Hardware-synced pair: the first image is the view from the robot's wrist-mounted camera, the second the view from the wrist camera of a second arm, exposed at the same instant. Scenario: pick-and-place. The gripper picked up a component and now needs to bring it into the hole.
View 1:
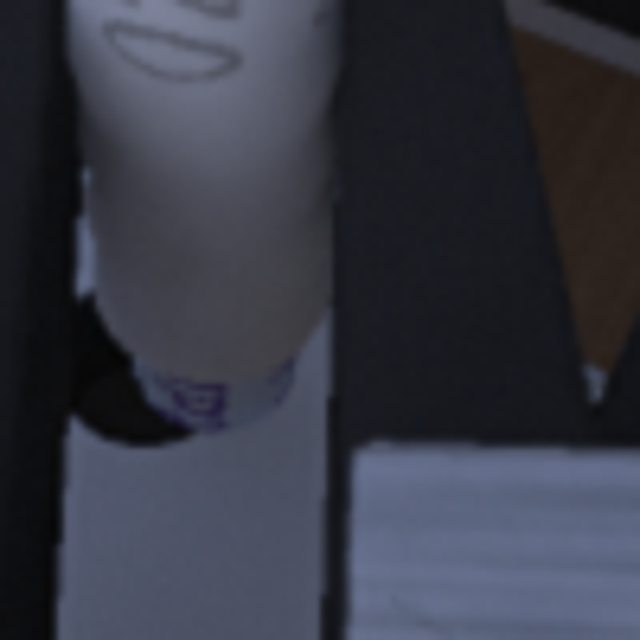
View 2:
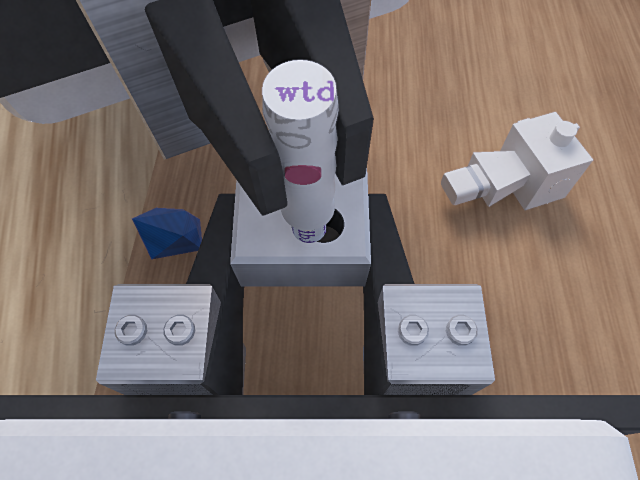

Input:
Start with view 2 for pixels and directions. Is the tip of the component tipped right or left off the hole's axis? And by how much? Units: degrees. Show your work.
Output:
Tip at (309, 227)
30 mm back along its center line: (303, 145)
If it were straight, that would be at (305, 145)
The difference has a component of 2.1 px left
At about 6.65 px/mm, that's 2.1 / 6.65 = 0.3 mm
Its tail end leans asin(0.3 / 30) = 1° that way, so its tip points right
So: Right, 1 deg
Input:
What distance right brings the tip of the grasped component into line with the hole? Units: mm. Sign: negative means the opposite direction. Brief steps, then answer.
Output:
Tip at (309, 227), hole at (323, 223)
Gap along the axis ≈ 0.4 mm
Pushed straight in, it lands at (309, 228)
Its miss has a component of 14.5 px left
Scale that way ≈ 4.83 px/mm
Offset = 14.5 / 4.83 = 3.0 mm
So: 3.0
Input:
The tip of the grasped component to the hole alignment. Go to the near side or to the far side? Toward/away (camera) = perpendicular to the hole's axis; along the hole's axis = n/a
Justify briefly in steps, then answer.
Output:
View 2: tip at (309, 227), hole at (323, 223)
View 1: tip at (216, 360), hole at (145, 358)
Let g be the gap along the axis, d the offset away from view 2's camera, and s the offset to the right in view 2
s ≈ -3.0 mm
In view 2 it looks -0.9 mm out along the axis: 0.42 g + 0.91 d + 0.03 s = -0.9
In view 1 it looks -0.4 mm out along the axis: 0.38 g - 0.79 d + 0.47 s = -0.4
Solving: g = 0.4 mm, d = -1.1 mm
So: Far side
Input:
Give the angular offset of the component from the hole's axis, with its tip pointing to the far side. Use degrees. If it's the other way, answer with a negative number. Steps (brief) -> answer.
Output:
If it were straight, the component would be seen about 24° from end-on
It's seen about 24° from end-on
Its tail end leans 24 - 24 = 0°
So: 0
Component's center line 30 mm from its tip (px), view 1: (206, 46)
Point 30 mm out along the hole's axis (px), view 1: (111, 42)
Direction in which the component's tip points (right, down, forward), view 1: [0.00, 0.42, 0.91]
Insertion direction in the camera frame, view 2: [0.00, 0.39, 0.92]
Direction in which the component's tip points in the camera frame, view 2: [0.01, 0.39, 0.92]
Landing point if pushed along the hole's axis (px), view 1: (216, 364)
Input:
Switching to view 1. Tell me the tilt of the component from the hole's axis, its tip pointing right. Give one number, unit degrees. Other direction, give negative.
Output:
-1
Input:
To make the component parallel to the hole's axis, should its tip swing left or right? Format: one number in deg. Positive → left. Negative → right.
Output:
-1
